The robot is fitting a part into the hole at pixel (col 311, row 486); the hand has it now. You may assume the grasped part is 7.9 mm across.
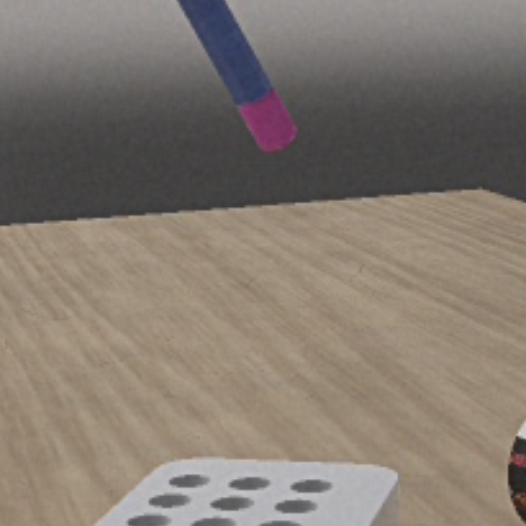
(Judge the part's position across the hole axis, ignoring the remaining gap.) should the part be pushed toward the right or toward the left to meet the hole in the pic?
toward the right
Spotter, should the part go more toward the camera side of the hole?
Yes
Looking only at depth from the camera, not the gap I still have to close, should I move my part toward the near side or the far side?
Toward the near side.
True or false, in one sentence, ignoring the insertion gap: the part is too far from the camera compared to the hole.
True, it is too far from the camera.
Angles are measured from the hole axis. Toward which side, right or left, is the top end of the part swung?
left
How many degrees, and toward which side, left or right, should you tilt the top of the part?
24 degrees, right
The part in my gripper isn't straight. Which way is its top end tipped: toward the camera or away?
Toward the camera.
